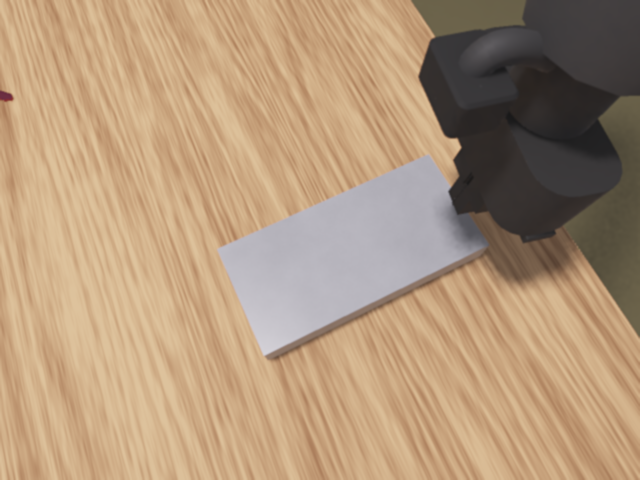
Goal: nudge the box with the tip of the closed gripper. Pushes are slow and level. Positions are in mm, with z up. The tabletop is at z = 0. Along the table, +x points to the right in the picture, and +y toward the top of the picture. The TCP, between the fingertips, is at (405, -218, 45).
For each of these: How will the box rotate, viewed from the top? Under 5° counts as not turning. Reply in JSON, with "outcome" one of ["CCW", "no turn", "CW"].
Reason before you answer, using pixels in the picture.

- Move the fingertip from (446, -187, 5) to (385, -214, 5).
Center of mass: (352, 252)
Path: (498, 188) to (424, 220)
Looking along the push, its line passes 2 mm right of the center of mass.
That leaves almost no lever to turn it.
Answer: {"outcome": "no turn"}
